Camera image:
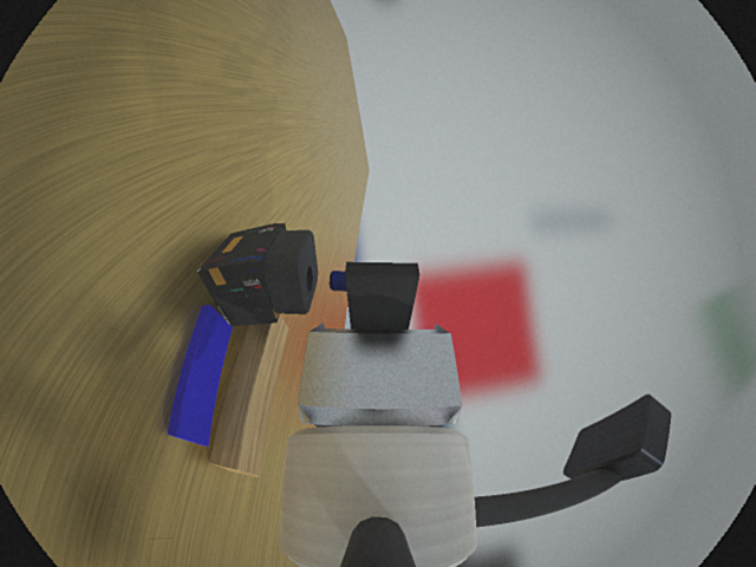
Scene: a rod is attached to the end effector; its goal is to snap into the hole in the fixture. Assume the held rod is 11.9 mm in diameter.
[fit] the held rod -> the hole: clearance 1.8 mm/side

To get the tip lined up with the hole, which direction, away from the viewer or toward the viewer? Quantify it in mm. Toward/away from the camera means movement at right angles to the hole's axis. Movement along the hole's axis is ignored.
Can't tell exactly from this view: somewhere between 9.0 mm toward and 3.0 mm away. A closer look or another angle would help.
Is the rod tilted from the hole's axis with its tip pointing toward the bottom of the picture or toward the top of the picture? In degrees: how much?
Up, 2°
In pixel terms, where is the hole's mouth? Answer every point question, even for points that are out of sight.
(309, 279)
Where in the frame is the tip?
(330, 280)
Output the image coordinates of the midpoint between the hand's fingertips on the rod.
(378, 277)
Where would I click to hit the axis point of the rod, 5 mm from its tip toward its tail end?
(338, 280)
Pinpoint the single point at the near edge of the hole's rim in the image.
(306, 279)
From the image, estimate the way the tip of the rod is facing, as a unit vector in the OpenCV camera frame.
[-1.00, -0.05, -0.04]
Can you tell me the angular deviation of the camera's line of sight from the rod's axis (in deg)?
82°
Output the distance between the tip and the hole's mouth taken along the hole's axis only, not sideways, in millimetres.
11.7 mm
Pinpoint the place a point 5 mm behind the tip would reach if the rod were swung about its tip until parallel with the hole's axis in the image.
(338, 280)
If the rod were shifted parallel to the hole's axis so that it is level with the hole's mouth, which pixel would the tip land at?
(310, 280)
